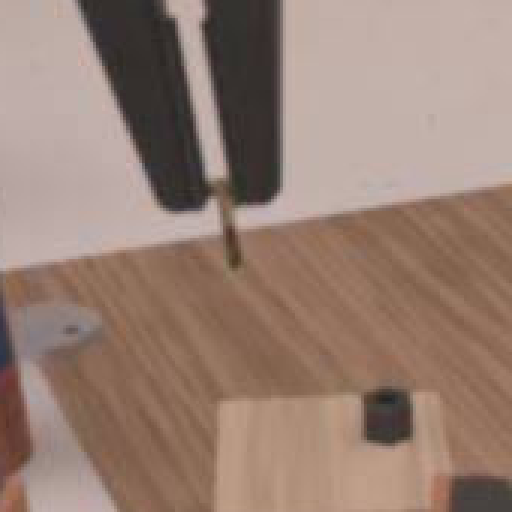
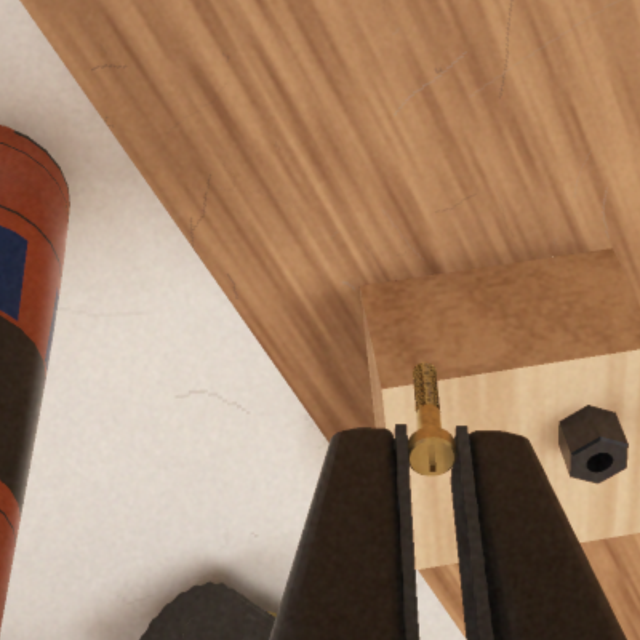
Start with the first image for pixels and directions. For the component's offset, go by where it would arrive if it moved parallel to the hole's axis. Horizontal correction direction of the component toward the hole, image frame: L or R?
R
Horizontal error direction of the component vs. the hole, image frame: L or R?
L
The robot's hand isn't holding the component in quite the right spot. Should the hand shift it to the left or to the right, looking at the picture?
It should shift it to the right.
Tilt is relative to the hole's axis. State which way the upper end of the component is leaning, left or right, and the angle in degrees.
Left, 6 degrees
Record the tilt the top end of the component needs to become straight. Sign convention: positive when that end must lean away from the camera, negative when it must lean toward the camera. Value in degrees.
-7°
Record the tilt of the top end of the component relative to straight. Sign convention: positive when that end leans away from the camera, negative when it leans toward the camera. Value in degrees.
7°
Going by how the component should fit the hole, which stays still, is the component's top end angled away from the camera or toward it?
The top end is angled 7 degrees away from the camera.
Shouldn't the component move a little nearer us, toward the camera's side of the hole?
Yes
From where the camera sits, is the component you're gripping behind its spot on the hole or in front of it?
Behind
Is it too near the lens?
No
